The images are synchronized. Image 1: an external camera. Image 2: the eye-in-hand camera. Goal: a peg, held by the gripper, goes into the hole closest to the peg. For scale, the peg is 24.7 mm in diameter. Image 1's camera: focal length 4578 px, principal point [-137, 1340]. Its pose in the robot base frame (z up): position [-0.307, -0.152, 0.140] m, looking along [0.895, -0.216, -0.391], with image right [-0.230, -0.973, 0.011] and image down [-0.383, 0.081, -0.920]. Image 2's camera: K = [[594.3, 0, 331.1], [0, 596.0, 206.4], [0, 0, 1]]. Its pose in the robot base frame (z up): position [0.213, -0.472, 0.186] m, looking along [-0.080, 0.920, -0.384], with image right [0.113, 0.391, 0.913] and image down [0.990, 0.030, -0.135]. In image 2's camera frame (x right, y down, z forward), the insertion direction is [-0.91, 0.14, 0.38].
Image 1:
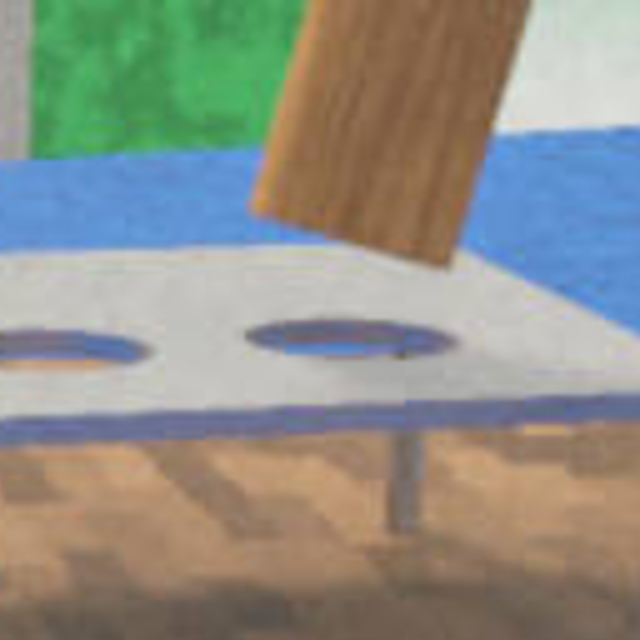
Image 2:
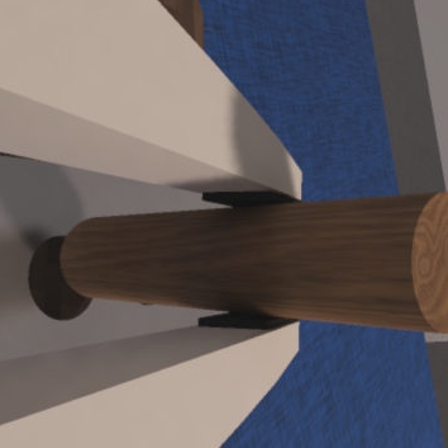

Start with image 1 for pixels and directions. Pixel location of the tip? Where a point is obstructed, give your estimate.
[348, 242]
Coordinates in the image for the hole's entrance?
[352, 338]
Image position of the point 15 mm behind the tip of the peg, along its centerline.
[387, 113]
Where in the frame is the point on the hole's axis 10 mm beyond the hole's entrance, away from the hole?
[356, 253]
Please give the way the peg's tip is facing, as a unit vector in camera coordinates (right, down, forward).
[-0.28, 0.93, 0.23]
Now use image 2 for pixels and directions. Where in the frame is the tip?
[100, 257]
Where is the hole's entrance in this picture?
[64, 277]
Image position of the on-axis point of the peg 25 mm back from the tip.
[146, 258]
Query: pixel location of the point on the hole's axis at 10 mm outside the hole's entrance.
[89, 274]
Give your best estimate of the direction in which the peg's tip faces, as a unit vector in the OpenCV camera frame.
[-0.76, 0.05, 0.65]
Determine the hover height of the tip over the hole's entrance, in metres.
0.0122
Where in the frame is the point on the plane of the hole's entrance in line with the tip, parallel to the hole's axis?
[70, 261]
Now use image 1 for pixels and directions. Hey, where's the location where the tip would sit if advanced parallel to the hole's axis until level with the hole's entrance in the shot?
[343, 347]
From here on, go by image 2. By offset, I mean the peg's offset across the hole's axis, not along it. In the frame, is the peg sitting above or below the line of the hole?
Above
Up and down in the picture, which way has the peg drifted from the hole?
Up
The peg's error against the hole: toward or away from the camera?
Away
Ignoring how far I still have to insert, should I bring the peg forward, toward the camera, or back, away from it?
I should bring it forward.
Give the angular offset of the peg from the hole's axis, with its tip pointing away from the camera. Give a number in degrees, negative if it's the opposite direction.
17.5
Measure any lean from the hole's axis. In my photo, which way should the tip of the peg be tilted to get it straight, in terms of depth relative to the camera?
Toward the camera
